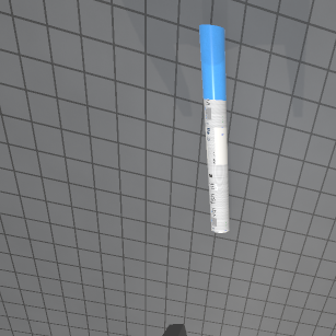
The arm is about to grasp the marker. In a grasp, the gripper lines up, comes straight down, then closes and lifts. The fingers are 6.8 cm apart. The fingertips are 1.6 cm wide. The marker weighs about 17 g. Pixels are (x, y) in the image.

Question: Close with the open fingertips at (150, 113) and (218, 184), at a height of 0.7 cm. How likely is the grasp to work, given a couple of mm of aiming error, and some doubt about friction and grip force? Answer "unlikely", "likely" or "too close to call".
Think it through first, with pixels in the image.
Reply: Way in: a finger hits the marker at (217, 194).
Answer: unlikely
